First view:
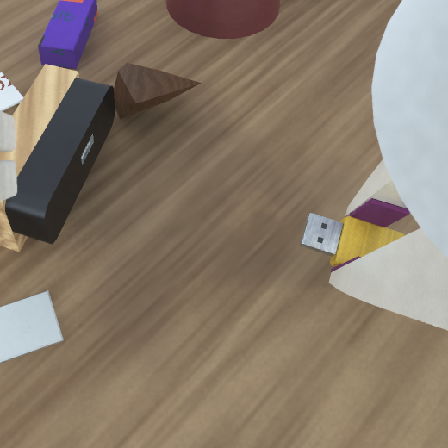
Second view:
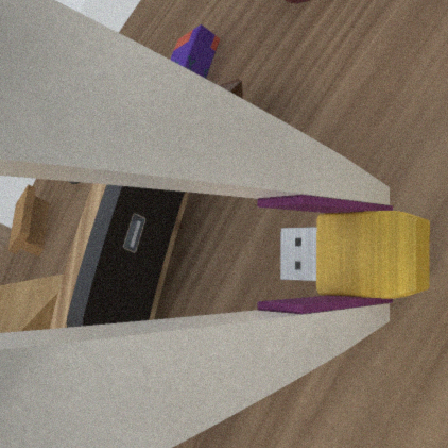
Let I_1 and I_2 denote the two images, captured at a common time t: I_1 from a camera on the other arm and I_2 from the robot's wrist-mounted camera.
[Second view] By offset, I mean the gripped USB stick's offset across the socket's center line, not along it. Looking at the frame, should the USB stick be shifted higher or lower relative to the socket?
Higher

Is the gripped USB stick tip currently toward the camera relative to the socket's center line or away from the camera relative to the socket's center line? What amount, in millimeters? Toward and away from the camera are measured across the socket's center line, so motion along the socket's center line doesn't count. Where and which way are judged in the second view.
5.6 mm toward

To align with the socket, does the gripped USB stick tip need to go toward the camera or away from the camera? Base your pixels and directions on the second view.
Away

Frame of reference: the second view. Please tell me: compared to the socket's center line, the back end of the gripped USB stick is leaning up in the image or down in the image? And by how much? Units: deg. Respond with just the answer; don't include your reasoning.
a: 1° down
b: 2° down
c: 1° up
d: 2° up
b

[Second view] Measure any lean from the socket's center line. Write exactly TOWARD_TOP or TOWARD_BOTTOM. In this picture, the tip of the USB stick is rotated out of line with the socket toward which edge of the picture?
TOWARD_TOP

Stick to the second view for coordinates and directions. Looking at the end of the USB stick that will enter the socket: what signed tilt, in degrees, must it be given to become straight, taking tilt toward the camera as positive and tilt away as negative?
-6°

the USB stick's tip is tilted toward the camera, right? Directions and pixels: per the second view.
yes

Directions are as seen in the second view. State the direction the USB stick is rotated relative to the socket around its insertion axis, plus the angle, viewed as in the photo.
counterclockwise, 20°

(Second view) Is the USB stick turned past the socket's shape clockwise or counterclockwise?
counterclockwise
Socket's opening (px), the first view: x=87, y=149
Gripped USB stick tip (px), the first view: x=304, y=228
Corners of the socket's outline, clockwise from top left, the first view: x=92, y=134, x=93, y=142, x=82, y=164, x=81, y=156
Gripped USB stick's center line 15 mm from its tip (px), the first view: x=346, y=242
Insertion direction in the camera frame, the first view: [-0.93, -0.25, 0.26]
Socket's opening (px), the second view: x=134, y=232
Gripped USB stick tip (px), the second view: x=286, y=253
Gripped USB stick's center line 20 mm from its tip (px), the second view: x=354, y=254
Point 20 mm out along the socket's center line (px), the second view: x=161, y=229
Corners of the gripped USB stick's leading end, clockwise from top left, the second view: x=280, y=227, x=292, y=228, x=292, y=279, x=280, y=279
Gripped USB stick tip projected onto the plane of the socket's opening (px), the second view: x=122, y=260
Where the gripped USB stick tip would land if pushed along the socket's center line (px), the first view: x=77, y=166

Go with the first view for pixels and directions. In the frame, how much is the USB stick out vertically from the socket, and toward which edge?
7.9 mm, toward the bottom edge

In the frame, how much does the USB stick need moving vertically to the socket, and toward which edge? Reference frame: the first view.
7.9 mm, toward the top edge

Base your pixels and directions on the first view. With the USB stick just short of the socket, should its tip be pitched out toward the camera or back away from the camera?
Back away from the camera

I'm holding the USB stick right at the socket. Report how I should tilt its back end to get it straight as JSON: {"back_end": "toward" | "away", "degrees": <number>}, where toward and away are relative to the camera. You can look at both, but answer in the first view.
{"back_end": "toward", "degrees": 5}
